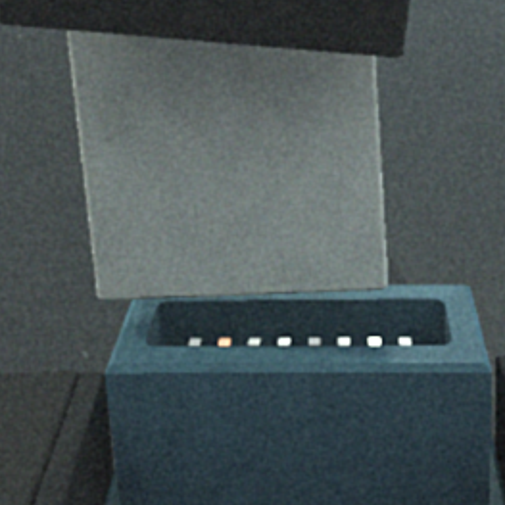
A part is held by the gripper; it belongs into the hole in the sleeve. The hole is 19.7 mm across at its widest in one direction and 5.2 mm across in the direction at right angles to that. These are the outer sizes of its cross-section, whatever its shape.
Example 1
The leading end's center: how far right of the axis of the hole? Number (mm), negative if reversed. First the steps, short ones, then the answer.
Leading end at (244, 281), hole at (298, 322)
Gap along the axis ≈ 2.3 mm
Pushed straight in, it lands at (246, 311)
Its miss has a component of 51.3 px left
Scale that way ≈ 14.96 px/mm
Offset = 51.3 / 14.96 = 3.4 mm
=> -3.4
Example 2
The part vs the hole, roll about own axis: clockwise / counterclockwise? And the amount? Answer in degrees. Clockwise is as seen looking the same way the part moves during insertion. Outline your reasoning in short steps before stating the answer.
Across its leading end, its midline runs from (105, 287) to (386, 276)
Matched to the hole, that would run from (105, 287) to (386, 276)
So it's rolled about 0°
=> 0 degrees
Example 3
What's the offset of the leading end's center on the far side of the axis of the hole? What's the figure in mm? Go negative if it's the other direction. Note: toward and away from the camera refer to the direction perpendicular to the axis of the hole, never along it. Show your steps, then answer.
Leading end at (244, 281), hole at (298, 322)
Gap along the axis ≈ 2.3 mm
Pushed straight in, it lands at (246, 311)
Its miss has a component of 13.7 px away from the camera
Scale that way ≈ 8.77 px/mm
Offset = 13.7 / 8.77 = 1.6 mm
=> 1.6
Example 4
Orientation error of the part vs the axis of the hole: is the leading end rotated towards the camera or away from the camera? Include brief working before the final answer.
If it were straight, the part would be seen about 58° from end-on
It's seen about 64° from end-on
Its rear end leans 64 - 58 = 6° away from the camera, so its leading end points towards the camera
=> Towards
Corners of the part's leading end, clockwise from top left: (113, 272), (385, 261), (388, 292), (96, 303)
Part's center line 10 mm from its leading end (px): (232, 138)
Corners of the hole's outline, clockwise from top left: (158, 300), (444, 298), (453, 345), (143, 346)
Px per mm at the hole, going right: 15.1
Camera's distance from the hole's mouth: 6.3 cm
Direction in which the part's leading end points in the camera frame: [0.07, 0.98, 0.17]
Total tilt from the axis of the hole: 6 degrees
